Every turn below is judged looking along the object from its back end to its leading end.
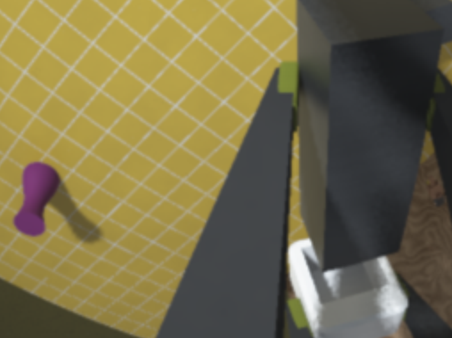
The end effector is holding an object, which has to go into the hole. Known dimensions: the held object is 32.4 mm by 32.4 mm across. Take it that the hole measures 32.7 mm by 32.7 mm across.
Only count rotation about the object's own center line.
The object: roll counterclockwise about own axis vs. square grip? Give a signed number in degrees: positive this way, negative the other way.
16.9
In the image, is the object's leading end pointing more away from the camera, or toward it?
Away
